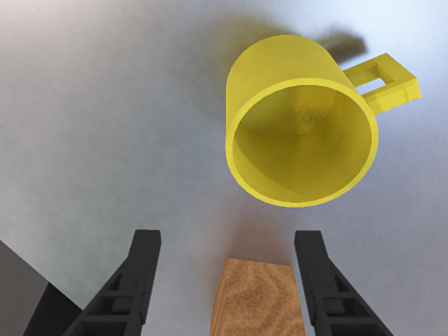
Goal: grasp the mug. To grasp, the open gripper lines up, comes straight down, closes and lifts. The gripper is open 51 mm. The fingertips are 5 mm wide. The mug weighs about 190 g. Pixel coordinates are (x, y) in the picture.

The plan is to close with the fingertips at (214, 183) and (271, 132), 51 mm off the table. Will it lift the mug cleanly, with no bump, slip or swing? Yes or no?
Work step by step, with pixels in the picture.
Way in: clear.
The fingers overlap it by 26 mm from their tips.
Width at the pads: 4 mm
Once gripped, the pads press on it head-on.
Weight: about 190 g
Center of mass: (297, 107), 44 mm horizontally from the middle of where it's gripped
The pads can hold that.
Answer: Yes
